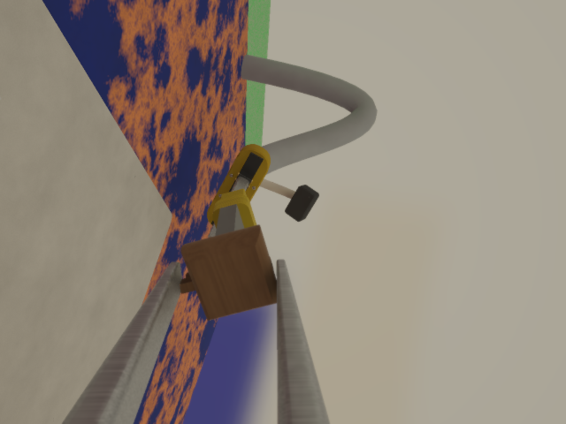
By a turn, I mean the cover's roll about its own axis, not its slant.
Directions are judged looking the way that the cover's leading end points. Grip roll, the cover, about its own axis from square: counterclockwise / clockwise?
counterclockwise
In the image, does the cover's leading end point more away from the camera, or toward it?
away
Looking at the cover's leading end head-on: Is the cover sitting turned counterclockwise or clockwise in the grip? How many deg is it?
clockwise, 13°
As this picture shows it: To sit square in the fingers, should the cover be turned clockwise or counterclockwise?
clockwise
